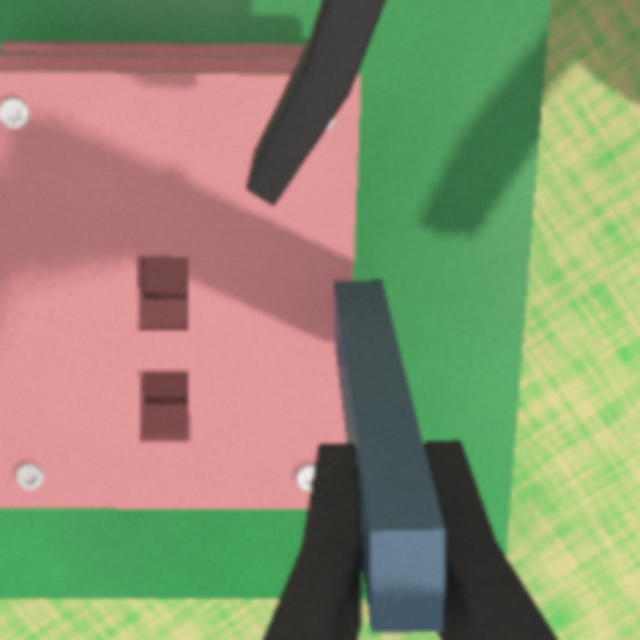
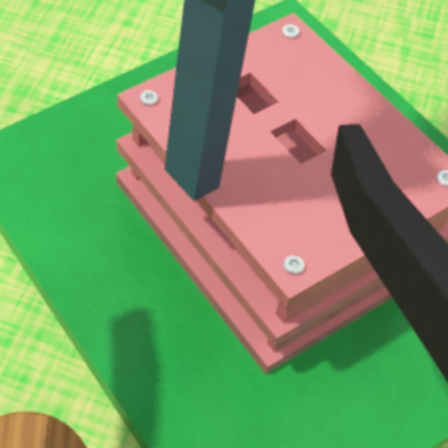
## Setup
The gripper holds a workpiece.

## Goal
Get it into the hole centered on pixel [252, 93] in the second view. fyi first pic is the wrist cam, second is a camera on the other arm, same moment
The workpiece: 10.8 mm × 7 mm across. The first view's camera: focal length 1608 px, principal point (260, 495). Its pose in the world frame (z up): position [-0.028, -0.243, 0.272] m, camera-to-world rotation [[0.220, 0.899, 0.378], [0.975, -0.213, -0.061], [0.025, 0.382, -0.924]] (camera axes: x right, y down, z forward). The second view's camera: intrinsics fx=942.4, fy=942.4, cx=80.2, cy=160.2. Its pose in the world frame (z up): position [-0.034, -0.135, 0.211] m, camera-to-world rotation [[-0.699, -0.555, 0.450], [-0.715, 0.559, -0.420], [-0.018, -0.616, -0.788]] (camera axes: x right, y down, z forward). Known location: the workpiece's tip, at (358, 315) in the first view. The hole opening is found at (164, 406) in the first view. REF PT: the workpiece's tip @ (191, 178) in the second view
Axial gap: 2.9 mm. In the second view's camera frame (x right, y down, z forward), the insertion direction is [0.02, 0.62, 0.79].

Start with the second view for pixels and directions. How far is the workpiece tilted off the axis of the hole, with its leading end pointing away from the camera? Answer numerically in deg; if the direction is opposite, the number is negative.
-1
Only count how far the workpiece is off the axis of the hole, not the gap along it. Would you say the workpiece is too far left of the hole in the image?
Yes
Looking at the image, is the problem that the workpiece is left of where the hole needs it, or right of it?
It's left of it.
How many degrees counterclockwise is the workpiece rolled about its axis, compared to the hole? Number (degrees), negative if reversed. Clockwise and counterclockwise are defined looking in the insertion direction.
3
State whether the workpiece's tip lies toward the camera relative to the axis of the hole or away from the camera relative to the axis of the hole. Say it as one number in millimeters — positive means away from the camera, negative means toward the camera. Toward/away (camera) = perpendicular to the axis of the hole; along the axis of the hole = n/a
-31
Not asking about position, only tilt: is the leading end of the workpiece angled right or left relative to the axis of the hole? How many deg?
1° left
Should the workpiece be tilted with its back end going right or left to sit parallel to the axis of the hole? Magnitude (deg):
1° left
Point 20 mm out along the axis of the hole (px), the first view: (160, 453)
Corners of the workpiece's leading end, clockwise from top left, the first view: (334, 280), (382, 279), (382, 350), (335, 351)
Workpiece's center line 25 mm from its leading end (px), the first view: (368, 369)
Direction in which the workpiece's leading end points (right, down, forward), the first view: [0.00, -0.39, 0.92]
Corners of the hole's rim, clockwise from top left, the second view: (225, 84), (250, 72), (279, 101), (253, 114)
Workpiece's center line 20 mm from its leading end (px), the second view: (200, 118)
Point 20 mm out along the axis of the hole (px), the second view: (263, 33)
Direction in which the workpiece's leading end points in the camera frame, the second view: [0.00, 0.63, 0.78]
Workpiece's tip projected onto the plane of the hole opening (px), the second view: (190, 186)
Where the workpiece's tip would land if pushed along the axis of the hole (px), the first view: (356, 310)
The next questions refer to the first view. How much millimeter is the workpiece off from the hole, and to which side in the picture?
30 mm to the right
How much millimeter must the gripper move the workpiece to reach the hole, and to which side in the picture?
30 mm to the left
